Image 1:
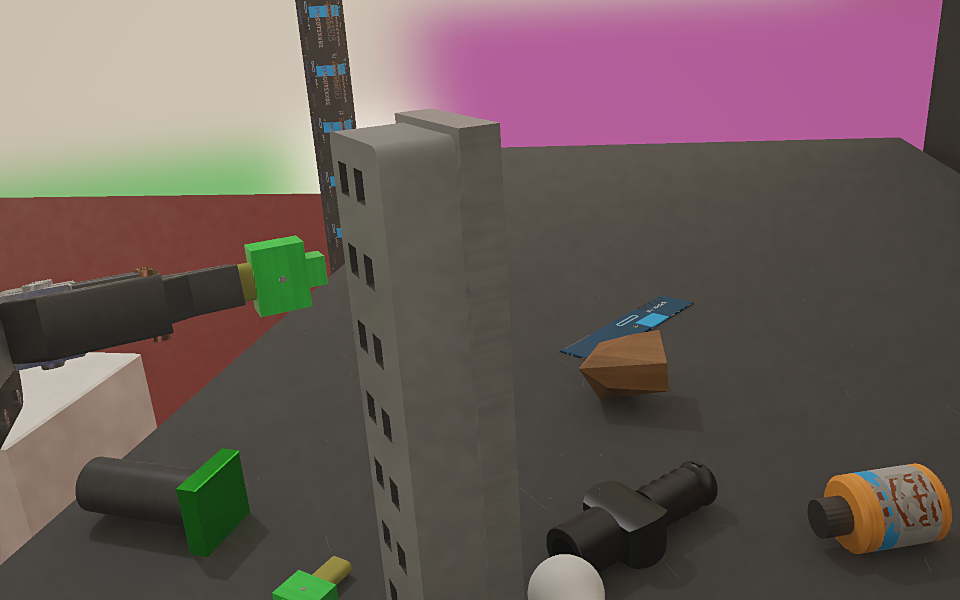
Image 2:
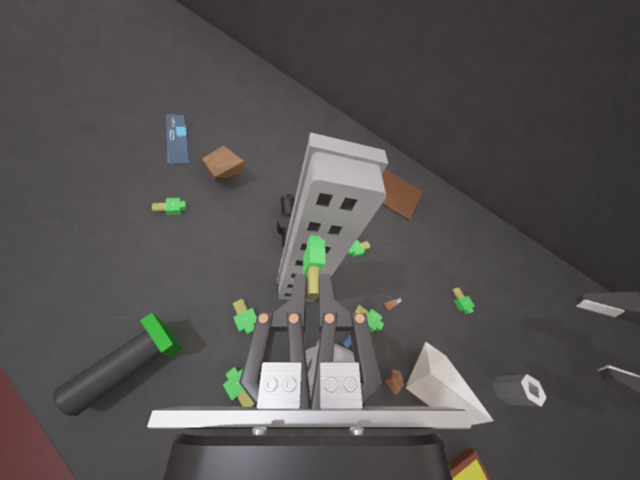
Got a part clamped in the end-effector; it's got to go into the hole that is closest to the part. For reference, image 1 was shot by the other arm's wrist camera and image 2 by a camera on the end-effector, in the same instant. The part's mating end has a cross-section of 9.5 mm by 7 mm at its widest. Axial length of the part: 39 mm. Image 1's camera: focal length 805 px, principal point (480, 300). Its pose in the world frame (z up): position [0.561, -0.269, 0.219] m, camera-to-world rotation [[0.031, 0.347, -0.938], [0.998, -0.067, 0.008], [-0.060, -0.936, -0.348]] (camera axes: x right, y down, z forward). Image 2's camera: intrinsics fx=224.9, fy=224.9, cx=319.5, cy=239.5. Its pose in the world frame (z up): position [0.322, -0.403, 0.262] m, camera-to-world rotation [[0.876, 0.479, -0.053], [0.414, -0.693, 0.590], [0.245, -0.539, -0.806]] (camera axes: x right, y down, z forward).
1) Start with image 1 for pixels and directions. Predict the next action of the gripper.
It's lined up and straight, so guide it straight in.
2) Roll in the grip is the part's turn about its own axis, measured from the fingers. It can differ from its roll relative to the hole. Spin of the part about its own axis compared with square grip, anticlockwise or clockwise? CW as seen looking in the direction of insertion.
Clockwise
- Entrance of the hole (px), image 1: (353, 260)
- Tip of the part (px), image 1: (323, 267)
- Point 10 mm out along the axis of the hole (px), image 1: (324, 266)
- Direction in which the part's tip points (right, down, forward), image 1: [0.89, -0.21, 0.41]
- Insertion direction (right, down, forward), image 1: [0.89, -0.21, 0.41]
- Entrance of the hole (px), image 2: (313, 227)
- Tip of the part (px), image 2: (313, 239)
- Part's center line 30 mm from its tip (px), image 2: (312, 282)
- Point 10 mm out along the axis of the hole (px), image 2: (313, 239)
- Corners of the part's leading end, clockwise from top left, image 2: (310, 235), (320, 236), (317, 244), (307, 242)
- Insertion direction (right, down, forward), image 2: [0.00, -0.83, 0.56]
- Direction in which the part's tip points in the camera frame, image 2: [0.00, -0.83, 0.56]
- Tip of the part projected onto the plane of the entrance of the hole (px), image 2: (314, 227)
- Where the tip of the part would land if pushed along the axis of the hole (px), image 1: (353, 261)
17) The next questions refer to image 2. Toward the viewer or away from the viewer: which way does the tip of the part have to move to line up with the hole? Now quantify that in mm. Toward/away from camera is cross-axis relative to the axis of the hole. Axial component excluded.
0 mm
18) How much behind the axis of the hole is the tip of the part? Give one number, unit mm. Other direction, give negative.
0
